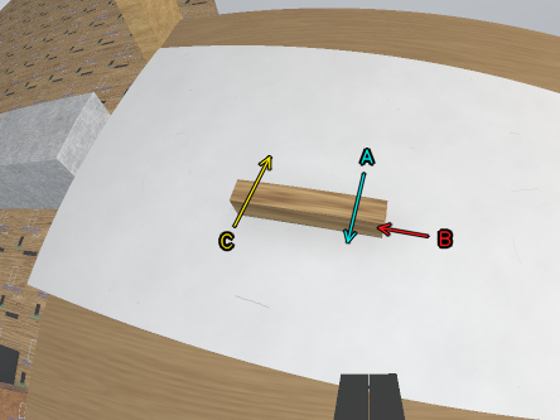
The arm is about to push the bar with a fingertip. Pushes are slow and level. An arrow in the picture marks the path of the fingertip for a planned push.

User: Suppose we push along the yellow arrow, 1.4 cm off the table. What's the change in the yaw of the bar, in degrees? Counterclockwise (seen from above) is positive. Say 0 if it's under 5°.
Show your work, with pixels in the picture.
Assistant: The push goes from (234, 226) to (269, 157).
In the picture, it goes mostly up.
The center of mass is at (307, 207).
The push's line passes left of the center of mass.
Pushing up, left of the center of mass, turns it clockwise.
Answer: -42
